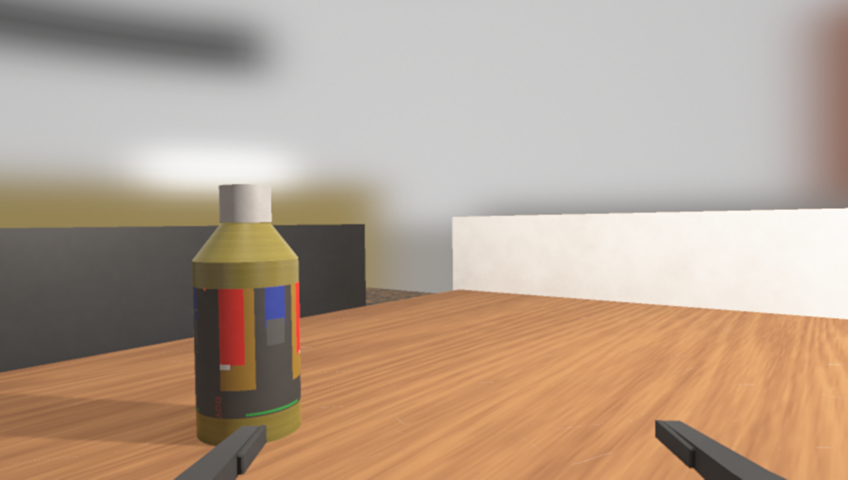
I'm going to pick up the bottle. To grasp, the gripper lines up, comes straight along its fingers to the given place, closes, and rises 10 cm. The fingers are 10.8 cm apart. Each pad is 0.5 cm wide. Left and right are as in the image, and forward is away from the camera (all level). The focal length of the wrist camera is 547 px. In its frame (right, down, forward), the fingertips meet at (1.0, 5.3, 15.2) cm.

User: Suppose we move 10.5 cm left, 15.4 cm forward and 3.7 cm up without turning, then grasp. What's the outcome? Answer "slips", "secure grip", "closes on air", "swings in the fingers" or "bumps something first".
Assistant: secure grip

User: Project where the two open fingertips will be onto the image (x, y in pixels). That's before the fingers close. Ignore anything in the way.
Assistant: (156, 264) and (350, 261)

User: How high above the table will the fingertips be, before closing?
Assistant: 9.5 cm

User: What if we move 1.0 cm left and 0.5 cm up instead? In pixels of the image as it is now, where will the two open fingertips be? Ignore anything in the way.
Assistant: (230, 415) and (618, 410)

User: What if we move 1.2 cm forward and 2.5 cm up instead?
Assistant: (276, 334) and (638, 330)

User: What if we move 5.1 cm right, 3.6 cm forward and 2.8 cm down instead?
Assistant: (446, 471) and (758, 466)
